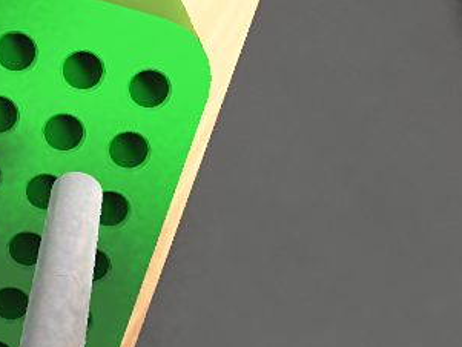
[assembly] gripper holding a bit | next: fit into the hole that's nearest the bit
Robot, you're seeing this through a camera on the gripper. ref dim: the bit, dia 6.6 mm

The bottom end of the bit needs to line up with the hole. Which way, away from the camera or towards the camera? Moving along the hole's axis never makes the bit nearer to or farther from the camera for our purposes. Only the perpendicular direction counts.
towards

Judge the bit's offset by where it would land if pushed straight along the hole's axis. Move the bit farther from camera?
No

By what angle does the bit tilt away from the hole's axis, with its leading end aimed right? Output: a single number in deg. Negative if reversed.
5

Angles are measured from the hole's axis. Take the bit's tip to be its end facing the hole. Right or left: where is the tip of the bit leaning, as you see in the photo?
right

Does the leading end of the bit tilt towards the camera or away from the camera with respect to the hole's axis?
towards
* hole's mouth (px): (82,71)
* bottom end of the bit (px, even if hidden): (77,189)
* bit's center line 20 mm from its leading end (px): (59,300)
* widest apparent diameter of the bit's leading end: 41 px
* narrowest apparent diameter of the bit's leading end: 33 px
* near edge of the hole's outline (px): (82,52)
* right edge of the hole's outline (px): (102,71)
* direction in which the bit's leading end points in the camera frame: [0.10, -0.45, 0.89]
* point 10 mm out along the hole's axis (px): (82,90)
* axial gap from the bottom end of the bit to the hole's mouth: 0.0414 m
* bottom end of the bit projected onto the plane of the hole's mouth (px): (78,83)
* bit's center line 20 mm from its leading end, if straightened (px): (76,273)
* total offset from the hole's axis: 0.0024 m
